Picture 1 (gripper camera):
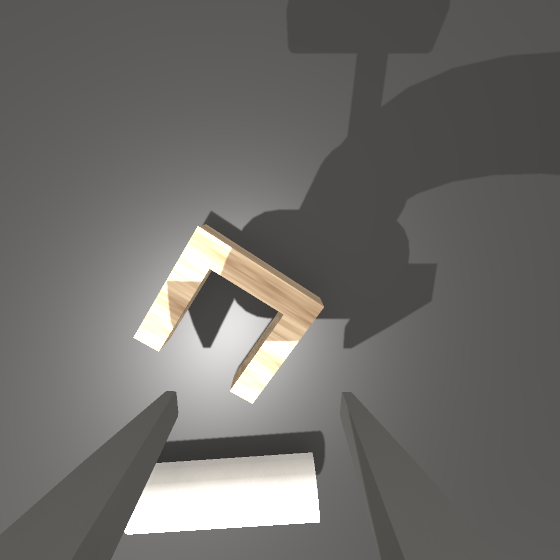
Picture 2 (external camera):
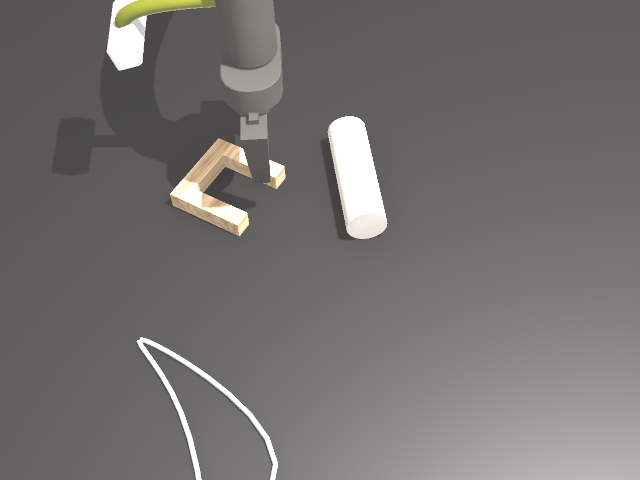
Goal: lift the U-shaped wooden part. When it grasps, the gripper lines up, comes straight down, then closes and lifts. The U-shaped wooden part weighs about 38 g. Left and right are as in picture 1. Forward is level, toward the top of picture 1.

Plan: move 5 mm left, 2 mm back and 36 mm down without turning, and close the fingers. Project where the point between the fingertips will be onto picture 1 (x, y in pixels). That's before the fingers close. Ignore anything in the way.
[255, 368]

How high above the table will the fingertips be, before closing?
6 mm

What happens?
It's held firmly, and lifts cleanly.
